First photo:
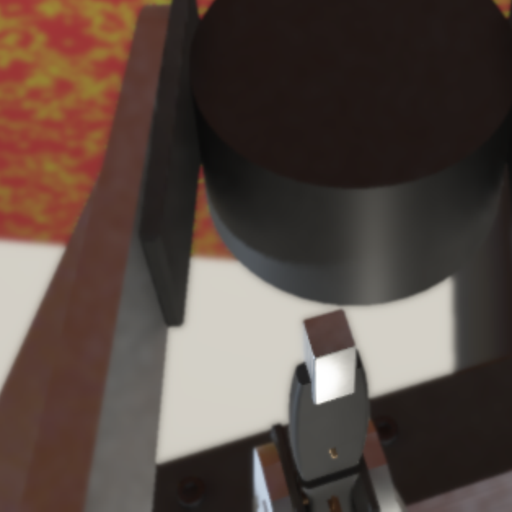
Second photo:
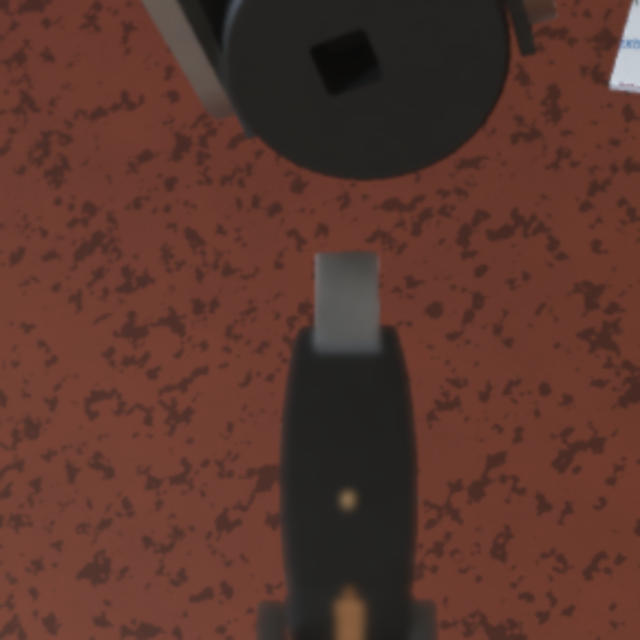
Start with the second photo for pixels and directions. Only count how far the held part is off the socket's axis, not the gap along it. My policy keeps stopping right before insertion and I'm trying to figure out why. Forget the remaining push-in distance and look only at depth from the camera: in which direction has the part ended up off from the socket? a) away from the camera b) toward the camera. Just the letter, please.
a
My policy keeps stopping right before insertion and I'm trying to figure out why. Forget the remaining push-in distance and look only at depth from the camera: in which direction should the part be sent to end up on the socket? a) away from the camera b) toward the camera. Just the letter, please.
b
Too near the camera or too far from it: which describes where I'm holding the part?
Too far from it.
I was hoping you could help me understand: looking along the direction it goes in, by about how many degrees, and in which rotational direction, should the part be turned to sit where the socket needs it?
21° counterclockwise
